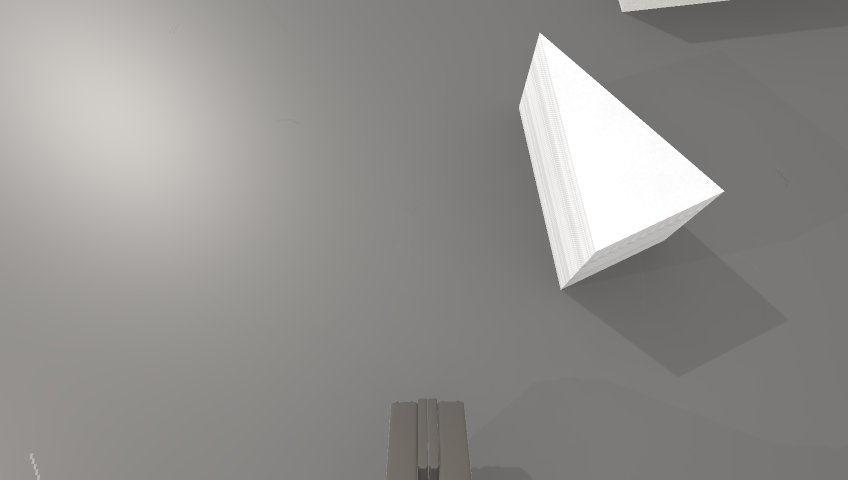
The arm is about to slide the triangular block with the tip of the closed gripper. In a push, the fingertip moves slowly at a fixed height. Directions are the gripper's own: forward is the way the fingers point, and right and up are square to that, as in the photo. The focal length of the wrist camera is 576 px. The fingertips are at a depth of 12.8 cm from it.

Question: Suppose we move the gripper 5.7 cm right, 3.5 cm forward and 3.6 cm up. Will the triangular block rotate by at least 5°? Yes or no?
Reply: Yes
